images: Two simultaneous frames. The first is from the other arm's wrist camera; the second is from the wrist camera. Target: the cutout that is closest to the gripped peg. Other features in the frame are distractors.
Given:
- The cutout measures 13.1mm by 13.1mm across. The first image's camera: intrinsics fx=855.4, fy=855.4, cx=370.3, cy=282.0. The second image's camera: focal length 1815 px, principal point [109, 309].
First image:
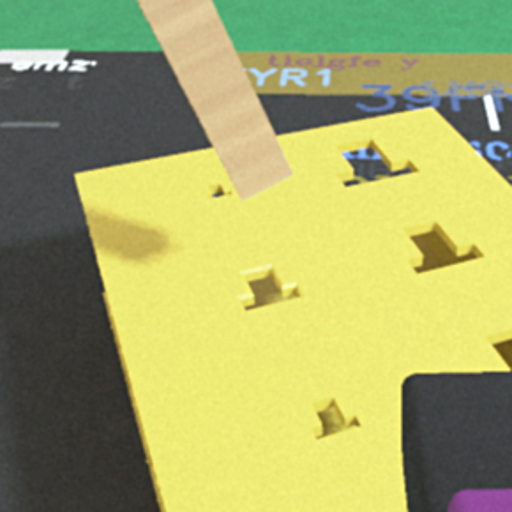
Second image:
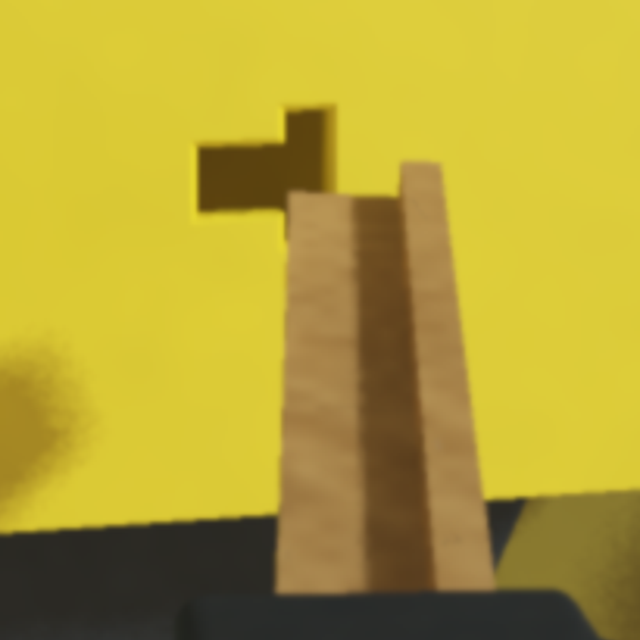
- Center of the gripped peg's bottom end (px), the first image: [261, 180]
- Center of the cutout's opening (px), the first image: [264, 285]
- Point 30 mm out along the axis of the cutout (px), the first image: [255, 173]
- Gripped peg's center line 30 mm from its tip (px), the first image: [195, 46]
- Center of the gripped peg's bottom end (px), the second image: [361, 224]
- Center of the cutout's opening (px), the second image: [264, 180]
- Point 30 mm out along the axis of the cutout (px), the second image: [350, 239]
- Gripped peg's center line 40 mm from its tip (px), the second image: [373, 531]
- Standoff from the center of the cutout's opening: 28.8 mm
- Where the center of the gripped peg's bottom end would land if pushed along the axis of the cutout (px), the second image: [277, 170]
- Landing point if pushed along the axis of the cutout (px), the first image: [270, 287]
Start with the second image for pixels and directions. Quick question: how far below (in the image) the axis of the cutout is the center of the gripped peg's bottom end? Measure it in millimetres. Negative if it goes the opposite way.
-1.0
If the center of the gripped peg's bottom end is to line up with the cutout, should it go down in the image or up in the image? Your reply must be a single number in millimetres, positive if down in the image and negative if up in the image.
1.0
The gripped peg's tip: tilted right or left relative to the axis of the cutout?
Right
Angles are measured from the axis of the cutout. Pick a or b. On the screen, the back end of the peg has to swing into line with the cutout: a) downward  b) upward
b
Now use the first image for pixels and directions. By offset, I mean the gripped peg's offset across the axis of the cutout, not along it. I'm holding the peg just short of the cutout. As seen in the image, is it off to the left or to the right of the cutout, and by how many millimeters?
To the right, 1.2 mm
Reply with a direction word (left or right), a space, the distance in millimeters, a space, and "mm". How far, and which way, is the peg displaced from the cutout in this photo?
right 1.2 mm
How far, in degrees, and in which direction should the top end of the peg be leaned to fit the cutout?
21° to the right
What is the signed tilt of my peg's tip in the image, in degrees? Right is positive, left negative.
21°
